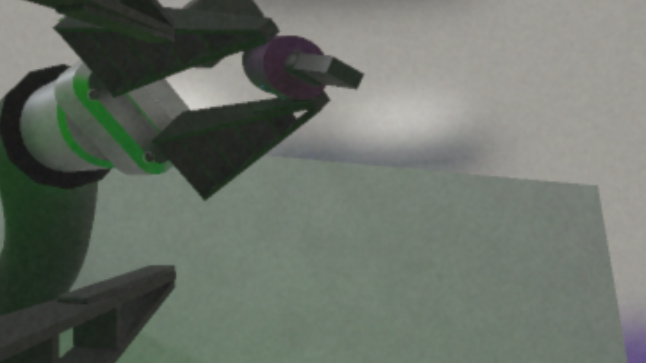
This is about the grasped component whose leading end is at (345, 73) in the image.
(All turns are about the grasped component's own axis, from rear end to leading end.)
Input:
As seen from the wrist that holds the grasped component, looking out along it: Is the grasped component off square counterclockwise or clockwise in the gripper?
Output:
Clockwise
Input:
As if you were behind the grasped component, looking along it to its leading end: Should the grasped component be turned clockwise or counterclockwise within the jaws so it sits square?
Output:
Counterclockwise
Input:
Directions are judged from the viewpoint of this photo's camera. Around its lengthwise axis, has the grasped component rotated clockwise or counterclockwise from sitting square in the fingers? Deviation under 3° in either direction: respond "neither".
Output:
Counterclockwise
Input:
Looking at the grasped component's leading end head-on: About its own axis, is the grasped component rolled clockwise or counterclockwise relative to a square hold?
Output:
Counterclockwise
